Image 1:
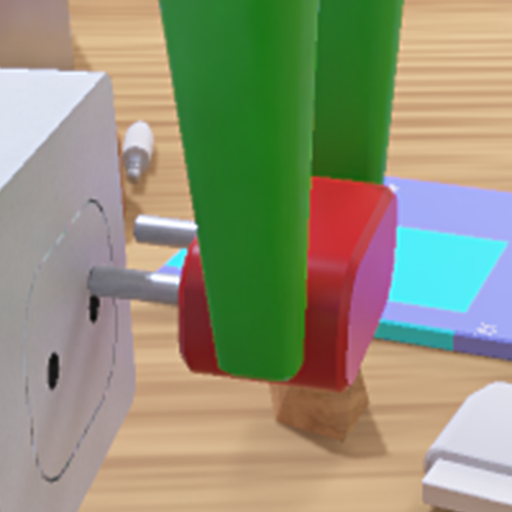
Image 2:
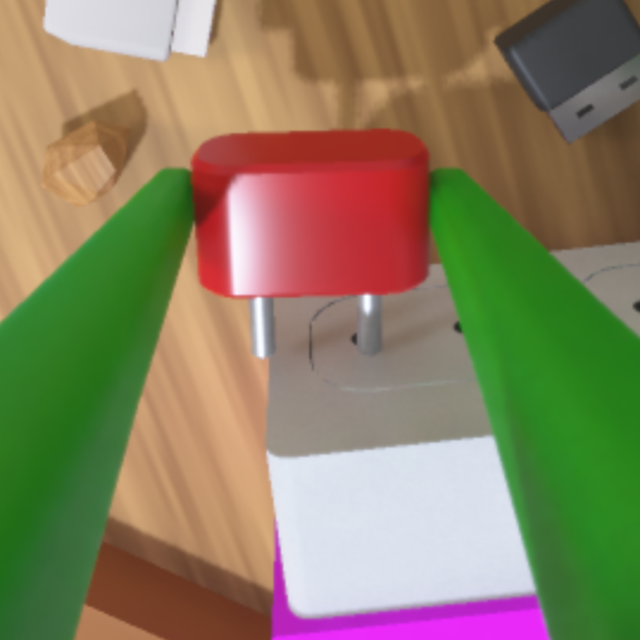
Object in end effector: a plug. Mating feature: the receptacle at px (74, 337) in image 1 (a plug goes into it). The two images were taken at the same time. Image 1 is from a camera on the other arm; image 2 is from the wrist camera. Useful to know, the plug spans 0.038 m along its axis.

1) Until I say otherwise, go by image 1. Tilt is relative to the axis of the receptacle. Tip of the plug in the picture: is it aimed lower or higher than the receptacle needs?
higher
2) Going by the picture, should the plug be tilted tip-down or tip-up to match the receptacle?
tip-down
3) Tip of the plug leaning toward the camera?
No
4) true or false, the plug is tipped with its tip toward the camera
false
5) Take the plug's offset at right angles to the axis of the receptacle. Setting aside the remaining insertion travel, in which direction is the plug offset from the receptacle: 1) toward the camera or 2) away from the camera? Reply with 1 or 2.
2
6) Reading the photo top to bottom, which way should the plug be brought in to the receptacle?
Toward the bottom
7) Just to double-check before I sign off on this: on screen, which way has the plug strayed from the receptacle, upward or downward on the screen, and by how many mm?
Upward, 12.1 mm
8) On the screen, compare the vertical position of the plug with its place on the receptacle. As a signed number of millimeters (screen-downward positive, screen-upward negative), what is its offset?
-12.1 mm
